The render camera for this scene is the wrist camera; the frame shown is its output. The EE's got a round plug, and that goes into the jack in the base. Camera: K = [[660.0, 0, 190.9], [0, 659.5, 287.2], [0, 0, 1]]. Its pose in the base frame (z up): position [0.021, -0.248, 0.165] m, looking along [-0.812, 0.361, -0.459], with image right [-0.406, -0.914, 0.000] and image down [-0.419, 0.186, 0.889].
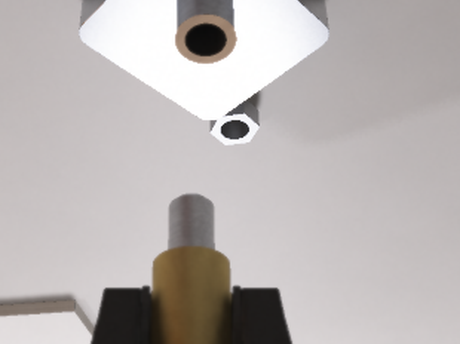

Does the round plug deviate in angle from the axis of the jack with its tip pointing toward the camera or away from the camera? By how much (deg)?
0.0 deg
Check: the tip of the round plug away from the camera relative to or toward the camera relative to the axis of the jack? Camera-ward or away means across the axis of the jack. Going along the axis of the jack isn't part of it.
away
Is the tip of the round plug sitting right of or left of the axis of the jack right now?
left
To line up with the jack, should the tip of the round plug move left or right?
right
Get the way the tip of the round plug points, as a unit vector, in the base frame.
[0.00, 0.00, -1.00]
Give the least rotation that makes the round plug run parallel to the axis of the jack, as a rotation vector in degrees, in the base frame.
[0, 0, 0]
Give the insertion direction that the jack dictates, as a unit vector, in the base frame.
[0.00, 0.00, -1.00]
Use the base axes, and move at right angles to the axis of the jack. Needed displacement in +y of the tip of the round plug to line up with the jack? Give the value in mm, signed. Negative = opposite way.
-4.0
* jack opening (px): x=205, y=40
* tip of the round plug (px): x=191, y=202
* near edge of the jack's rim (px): x=205, y=23
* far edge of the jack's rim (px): x=205, y=56
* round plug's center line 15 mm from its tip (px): x=191, y=270
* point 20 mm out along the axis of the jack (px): x=206, y=110
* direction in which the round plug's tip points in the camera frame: [0.00, -0.89, 0.46]
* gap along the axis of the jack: 40.4 mm
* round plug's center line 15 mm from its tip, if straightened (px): x=191, y=270
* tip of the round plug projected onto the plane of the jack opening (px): x=191, y=50
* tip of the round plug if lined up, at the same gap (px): x=207, y=193
